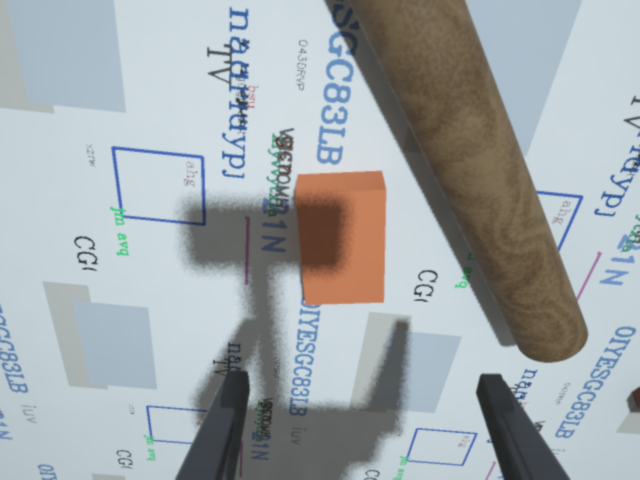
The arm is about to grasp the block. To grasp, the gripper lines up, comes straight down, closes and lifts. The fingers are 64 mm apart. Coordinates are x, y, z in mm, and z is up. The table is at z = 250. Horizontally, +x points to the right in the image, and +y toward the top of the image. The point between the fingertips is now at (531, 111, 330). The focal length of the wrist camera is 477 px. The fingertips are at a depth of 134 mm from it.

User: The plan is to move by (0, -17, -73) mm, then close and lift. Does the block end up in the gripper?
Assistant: Yes.
